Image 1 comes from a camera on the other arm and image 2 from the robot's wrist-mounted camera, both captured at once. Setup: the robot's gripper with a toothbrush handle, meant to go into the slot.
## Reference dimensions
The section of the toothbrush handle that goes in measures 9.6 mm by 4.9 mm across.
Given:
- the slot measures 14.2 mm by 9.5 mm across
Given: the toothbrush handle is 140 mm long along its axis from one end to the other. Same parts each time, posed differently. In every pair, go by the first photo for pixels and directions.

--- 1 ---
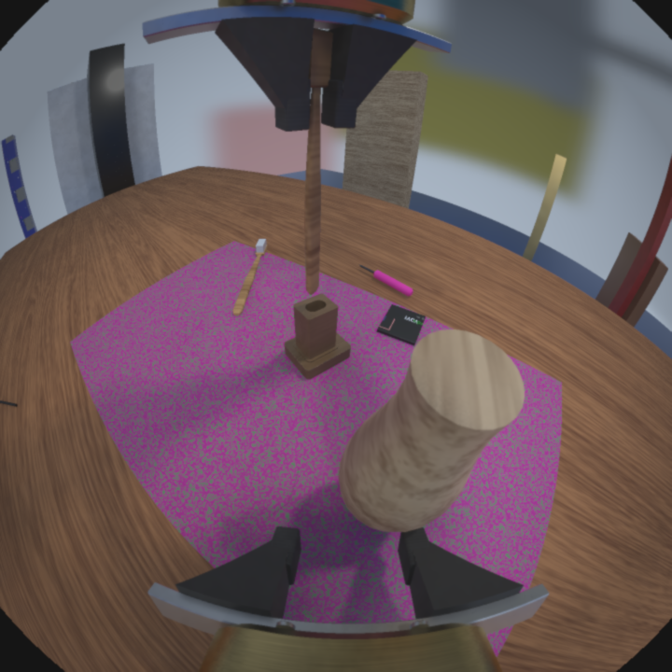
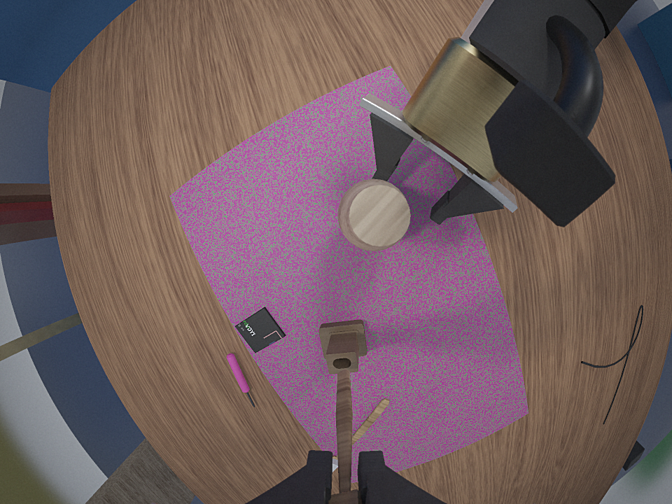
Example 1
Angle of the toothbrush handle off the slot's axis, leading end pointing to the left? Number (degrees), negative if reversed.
-0.4

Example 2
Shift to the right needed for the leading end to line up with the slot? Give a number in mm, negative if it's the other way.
2.0

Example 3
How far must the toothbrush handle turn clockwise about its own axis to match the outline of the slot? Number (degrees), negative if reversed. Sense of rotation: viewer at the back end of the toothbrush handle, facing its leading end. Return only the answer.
13.6

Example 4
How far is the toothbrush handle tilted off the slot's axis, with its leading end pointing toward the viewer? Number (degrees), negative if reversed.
-8.9

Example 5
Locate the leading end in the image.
x=312, y=291

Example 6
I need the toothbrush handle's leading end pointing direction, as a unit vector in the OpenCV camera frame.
[-0.07, 0.62, 0.78]

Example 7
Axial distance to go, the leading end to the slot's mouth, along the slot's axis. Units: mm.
11.1 mm

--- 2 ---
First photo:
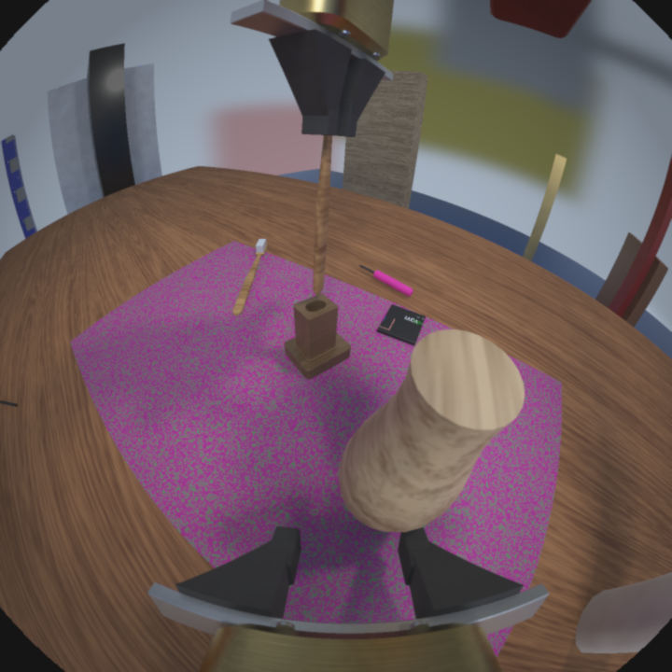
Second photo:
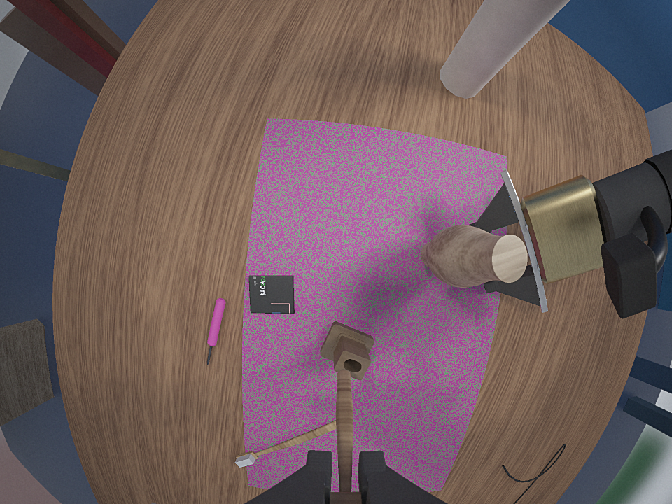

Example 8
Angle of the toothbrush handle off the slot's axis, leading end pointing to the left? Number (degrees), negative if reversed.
1.4

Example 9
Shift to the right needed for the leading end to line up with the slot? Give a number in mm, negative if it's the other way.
-1.4

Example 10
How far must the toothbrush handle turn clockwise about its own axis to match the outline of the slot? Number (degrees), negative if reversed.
24.9

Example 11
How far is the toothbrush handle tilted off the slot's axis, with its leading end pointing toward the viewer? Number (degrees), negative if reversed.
1.9

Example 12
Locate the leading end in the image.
x=318, y=292

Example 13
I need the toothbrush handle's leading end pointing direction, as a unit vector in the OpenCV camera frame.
[-0.09, 0.76, 0.65]

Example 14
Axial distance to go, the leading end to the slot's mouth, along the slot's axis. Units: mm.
5.1 mm
